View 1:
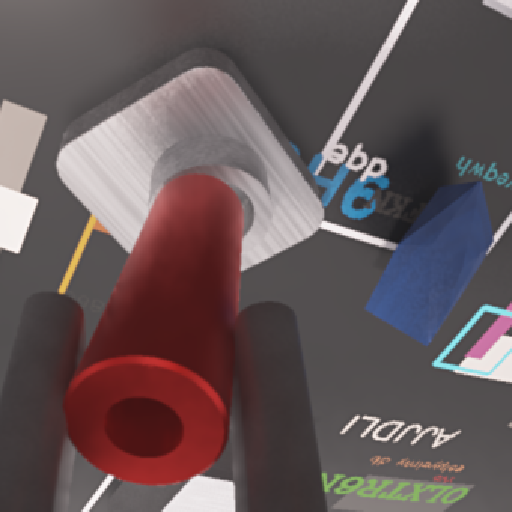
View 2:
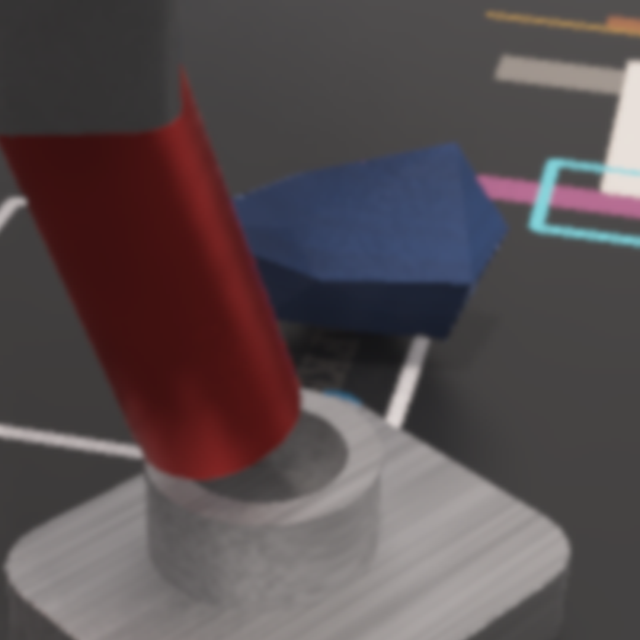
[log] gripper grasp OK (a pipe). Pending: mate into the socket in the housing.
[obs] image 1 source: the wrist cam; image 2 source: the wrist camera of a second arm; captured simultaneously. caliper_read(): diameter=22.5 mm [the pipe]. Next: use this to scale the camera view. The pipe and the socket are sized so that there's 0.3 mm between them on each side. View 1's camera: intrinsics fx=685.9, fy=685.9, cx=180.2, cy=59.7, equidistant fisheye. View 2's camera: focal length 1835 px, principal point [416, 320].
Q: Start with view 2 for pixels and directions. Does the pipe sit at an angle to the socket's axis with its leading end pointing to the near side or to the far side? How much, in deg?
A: 8 degrees to the far side

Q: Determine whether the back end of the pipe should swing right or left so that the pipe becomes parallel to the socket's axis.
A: Right

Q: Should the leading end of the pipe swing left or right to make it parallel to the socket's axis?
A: Left

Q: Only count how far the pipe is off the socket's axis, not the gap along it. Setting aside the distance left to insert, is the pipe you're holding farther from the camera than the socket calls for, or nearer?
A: Nearer
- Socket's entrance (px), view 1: [210, 216]
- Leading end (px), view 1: [197, 217]
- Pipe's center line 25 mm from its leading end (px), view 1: [187, 259]
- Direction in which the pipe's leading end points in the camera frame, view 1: [0.11, -0.12, 0.99]
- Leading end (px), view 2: [219, 416]
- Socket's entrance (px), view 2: [263, 451]
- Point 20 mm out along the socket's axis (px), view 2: [265, 326]
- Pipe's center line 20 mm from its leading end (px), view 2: [172, 303]
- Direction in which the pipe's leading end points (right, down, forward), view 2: [0.22, 0.73, 0.64]
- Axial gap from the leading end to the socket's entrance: 9 mm
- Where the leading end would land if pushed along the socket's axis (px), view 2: [219, 470]
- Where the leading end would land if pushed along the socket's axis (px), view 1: [197, 196]

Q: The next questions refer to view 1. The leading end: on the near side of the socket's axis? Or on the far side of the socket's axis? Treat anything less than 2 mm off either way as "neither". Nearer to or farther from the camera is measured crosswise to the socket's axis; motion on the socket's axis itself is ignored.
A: Near side

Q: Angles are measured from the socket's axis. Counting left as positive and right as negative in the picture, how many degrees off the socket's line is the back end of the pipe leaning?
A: 5°
